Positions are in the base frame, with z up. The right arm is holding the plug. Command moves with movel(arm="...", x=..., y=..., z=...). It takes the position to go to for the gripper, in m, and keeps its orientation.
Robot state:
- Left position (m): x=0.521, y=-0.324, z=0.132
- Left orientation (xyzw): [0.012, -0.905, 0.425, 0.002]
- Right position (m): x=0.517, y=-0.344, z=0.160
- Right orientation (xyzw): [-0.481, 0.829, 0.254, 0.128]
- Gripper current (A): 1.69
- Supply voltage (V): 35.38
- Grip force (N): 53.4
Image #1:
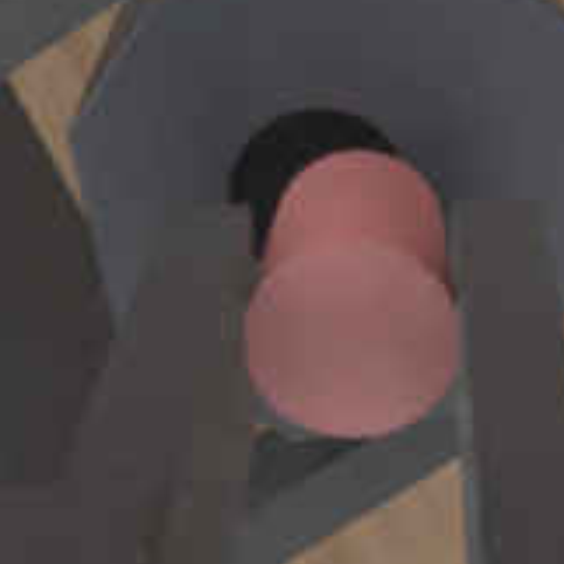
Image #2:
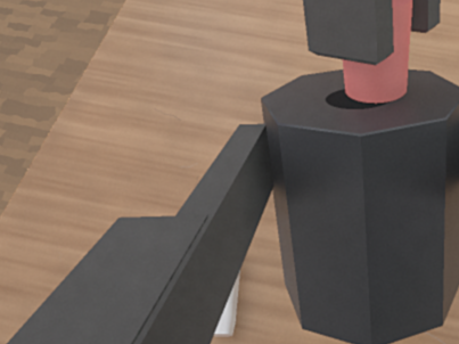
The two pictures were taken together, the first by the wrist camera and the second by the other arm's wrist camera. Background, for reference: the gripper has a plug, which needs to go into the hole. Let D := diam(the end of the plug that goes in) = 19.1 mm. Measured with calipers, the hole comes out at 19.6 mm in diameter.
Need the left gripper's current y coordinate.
-0.324 m
